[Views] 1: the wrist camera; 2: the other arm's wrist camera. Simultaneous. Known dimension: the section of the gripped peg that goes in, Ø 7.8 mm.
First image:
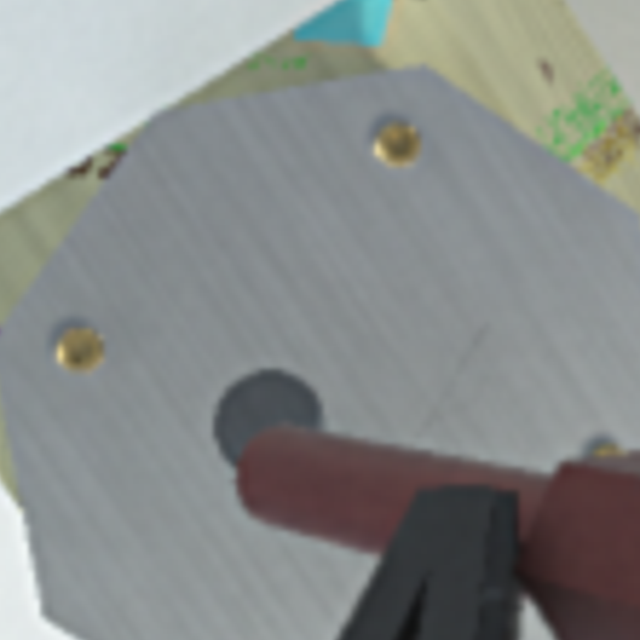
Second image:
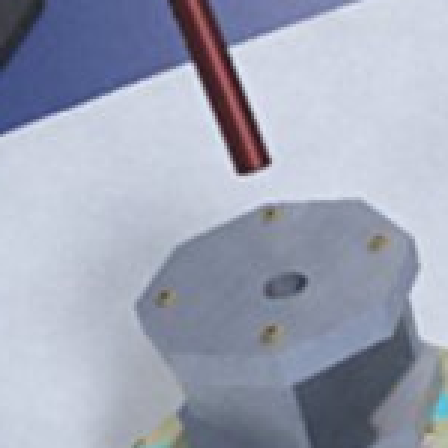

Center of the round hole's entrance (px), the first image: [269, 424]
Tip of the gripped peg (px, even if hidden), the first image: [279, 475]
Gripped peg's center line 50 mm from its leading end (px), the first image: [611, 554]
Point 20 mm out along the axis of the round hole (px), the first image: [282, 447]
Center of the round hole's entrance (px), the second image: [284, 285]
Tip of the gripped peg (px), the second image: [255, 171]
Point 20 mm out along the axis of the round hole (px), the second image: [259, 205]
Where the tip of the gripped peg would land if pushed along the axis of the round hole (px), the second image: [291, 284]
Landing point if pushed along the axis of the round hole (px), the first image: [262, 438]

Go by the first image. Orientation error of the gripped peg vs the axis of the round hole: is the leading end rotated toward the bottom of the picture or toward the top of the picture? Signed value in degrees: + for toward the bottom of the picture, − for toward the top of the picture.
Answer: 1

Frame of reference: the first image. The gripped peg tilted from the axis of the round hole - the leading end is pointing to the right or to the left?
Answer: Left

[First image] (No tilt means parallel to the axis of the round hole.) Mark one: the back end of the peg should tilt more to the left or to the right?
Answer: left

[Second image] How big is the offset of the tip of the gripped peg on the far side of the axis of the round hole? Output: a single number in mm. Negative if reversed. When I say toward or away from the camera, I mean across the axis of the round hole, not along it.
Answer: -1
